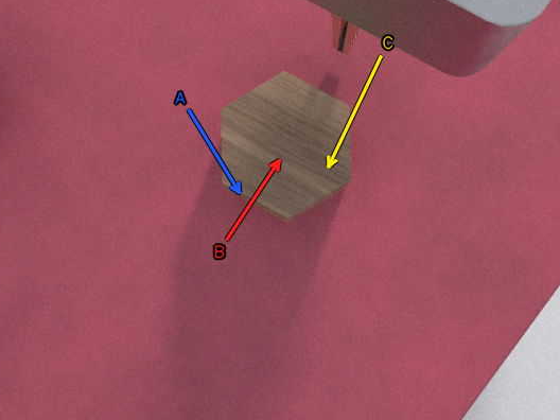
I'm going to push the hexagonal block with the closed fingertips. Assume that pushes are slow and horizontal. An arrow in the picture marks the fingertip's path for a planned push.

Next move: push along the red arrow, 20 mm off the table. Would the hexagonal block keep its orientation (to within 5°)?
Yes.
